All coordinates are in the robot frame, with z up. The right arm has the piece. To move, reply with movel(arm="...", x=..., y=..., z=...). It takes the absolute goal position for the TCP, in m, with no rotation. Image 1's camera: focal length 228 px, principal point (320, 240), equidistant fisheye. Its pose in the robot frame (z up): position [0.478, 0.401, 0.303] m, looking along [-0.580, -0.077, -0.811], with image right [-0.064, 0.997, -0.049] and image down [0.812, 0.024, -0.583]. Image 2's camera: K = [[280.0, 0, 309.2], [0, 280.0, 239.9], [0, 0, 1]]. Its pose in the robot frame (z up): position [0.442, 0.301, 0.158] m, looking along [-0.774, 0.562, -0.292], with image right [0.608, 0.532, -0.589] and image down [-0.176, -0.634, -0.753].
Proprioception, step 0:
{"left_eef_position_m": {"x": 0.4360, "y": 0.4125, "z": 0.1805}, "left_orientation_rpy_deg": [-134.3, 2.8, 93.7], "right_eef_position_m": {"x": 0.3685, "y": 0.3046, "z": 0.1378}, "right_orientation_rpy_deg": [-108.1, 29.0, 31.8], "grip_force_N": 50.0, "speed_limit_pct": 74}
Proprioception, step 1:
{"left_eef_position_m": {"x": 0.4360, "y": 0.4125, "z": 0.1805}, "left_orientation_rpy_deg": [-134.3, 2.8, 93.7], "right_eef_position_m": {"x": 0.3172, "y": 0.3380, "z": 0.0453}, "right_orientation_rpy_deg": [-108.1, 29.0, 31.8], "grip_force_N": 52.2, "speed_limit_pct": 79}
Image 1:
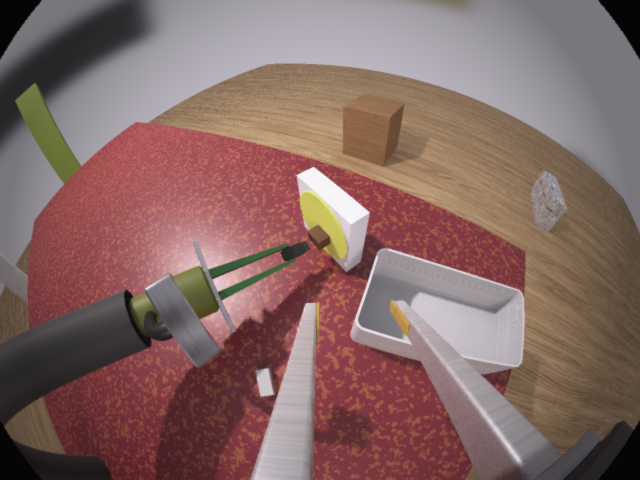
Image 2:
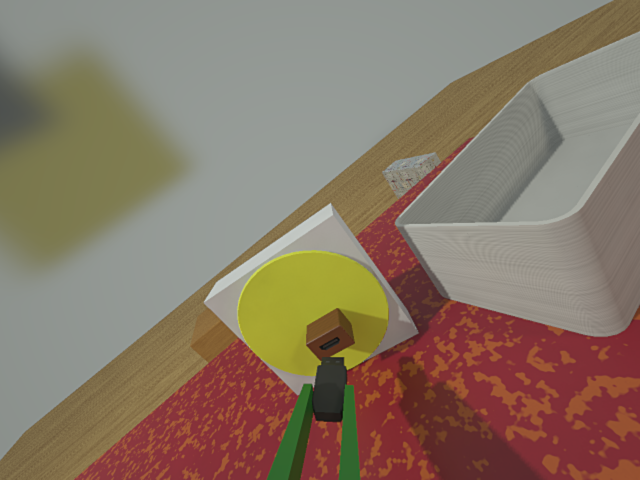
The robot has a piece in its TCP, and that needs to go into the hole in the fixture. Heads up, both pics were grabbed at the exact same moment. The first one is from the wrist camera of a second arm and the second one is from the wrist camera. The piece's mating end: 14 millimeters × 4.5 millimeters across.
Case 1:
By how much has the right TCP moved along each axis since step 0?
{"x": -0.0513, "y": 0.0334, "z": -0.0925}
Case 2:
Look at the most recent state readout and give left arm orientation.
[-134.3, 2.8, 93.7]
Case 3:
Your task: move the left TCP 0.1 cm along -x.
movel(arm="left", x=0.4350, y=0.4125, z=0.1805)
